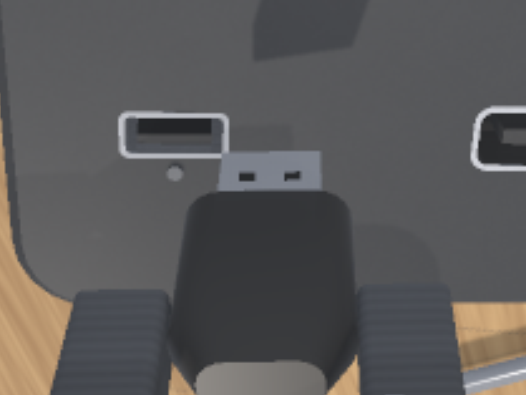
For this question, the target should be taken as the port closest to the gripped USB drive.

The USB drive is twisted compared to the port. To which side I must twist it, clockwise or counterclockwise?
Clockwise
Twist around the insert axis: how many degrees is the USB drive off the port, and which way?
4°, counterclockwise
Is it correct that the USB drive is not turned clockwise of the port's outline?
Yes
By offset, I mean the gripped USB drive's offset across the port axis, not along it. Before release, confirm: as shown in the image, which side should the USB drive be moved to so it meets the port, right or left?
Left
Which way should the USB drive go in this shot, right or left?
It should go left.
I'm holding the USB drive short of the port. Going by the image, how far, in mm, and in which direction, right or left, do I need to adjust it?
12 mm, left
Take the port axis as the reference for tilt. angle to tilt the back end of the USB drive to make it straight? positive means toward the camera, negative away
+7°
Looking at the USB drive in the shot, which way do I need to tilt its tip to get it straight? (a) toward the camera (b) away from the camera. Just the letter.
b
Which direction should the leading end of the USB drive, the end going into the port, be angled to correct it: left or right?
left
